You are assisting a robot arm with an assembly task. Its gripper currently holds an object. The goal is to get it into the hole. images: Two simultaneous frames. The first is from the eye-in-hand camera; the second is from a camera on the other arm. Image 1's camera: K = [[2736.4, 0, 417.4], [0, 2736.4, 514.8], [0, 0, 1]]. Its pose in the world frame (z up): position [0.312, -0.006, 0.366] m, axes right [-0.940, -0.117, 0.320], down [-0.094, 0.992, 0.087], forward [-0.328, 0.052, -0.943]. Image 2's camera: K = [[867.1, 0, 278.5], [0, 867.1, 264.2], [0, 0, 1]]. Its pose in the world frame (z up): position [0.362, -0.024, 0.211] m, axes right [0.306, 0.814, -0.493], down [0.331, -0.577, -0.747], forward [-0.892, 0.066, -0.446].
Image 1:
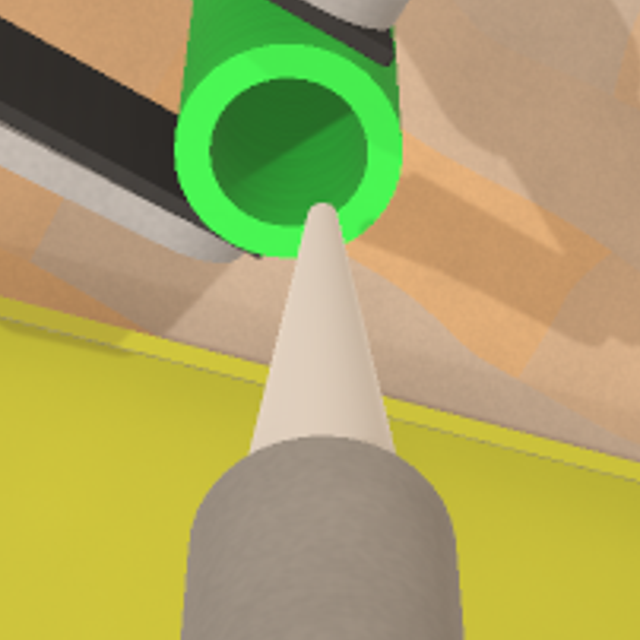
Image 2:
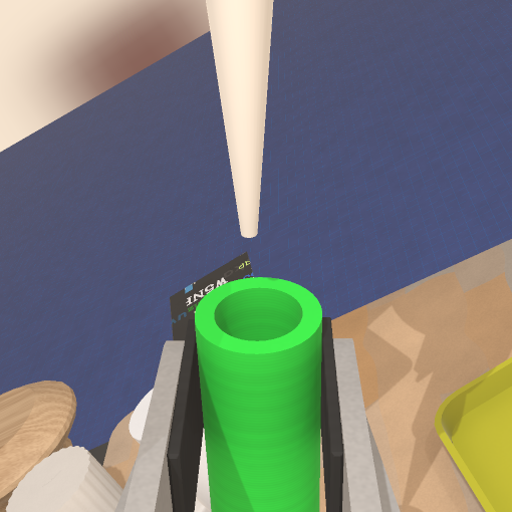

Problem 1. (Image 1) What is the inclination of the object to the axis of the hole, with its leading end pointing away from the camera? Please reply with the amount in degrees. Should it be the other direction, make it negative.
0
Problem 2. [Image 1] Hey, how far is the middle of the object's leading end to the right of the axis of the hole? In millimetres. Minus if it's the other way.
3
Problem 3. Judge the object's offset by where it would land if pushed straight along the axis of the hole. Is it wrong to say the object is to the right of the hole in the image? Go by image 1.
No
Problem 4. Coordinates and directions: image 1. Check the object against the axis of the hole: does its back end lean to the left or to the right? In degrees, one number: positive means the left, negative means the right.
0
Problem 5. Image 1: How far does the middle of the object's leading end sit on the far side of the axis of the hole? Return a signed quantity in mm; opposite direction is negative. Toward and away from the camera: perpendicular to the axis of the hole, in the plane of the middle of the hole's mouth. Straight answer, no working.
0
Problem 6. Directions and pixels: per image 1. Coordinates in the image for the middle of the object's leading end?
(322, 216)
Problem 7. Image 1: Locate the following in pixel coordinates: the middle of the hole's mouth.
(288, 153)
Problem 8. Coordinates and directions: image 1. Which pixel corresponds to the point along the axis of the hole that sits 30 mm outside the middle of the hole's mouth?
(284, 307)
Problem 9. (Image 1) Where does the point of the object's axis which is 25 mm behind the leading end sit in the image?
(322, 356)
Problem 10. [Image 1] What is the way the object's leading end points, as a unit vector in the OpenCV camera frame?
[-0.03, -0.48, 0.87]
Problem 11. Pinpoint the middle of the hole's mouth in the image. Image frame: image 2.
(258, 313)
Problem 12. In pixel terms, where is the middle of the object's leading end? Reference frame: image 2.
(249, 233)
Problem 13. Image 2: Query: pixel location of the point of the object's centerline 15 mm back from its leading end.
(245, 134)
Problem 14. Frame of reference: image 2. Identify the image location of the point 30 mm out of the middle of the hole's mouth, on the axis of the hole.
(251, 121)
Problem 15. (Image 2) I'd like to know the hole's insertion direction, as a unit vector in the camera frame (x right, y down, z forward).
[0.02, 0.83, 0.55]
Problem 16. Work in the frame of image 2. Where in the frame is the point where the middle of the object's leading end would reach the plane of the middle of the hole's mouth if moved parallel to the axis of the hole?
(252, 302)
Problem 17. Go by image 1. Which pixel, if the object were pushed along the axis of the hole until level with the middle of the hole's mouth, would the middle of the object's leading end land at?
(322, 159)
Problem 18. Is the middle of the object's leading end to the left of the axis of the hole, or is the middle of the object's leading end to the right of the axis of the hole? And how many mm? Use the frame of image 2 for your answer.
1 mm left
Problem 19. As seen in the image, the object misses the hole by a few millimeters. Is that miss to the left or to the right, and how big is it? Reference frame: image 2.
To the left, 1 mm
